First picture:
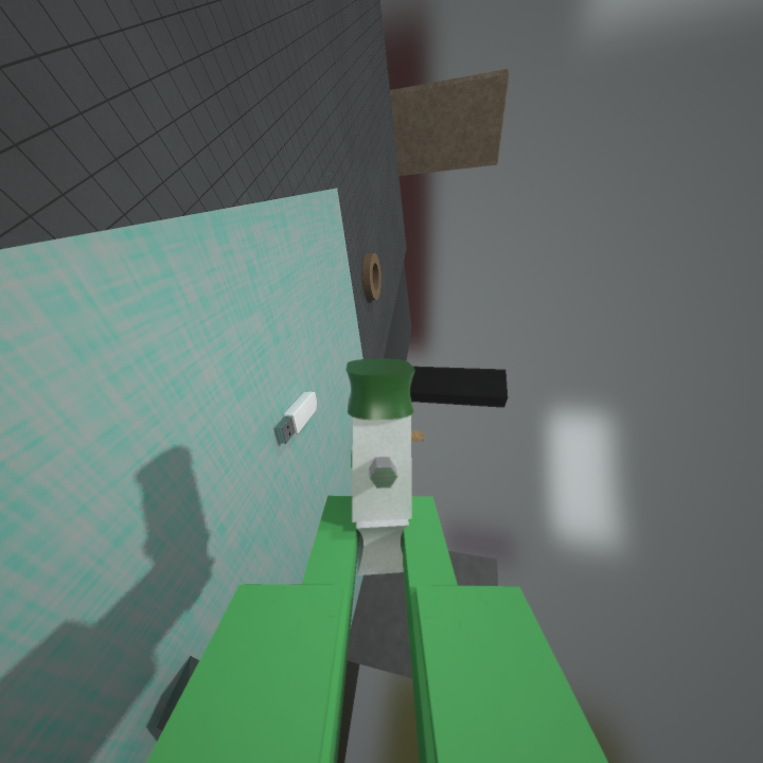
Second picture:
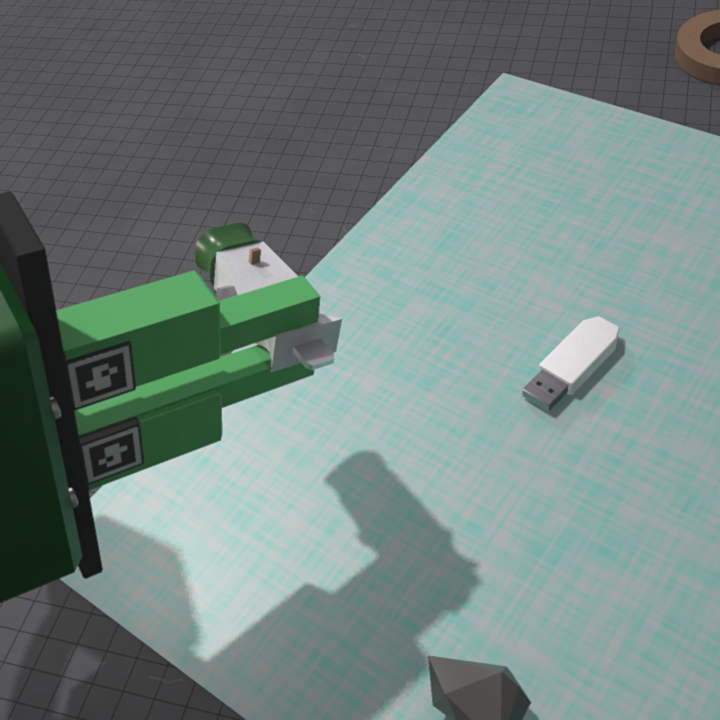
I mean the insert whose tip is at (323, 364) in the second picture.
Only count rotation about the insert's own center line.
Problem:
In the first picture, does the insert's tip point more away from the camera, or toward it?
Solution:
away
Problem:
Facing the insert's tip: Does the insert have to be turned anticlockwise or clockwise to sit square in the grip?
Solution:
anticlockwise
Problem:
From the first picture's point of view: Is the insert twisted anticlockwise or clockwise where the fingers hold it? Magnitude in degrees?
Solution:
5° anticlockwise
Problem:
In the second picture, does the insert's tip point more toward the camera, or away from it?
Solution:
toward
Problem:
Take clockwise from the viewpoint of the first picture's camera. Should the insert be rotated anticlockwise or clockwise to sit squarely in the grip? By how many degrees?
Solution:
5° clockwise
